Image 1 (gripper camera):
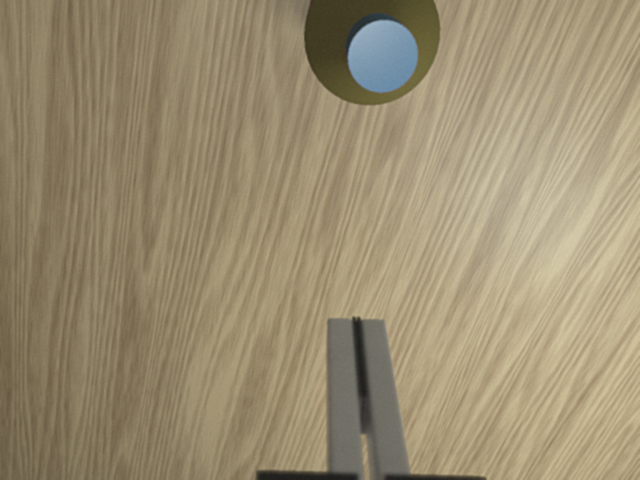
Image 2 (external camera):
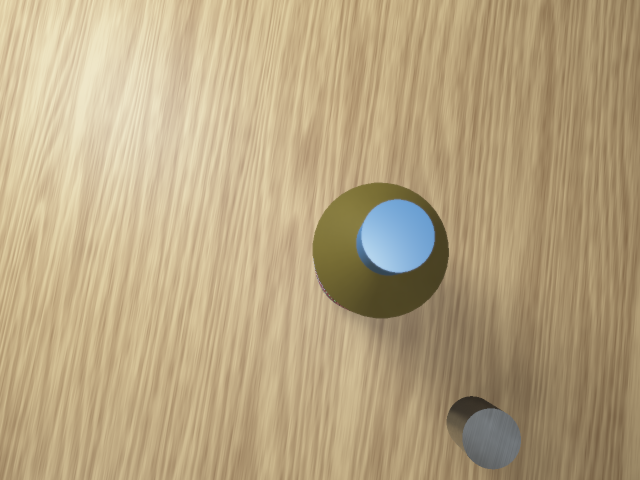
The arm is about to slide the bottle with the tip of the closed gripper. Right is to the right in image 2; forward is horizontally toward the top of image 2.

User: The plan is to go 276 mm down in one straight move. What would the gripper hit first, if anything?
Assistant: The bottle
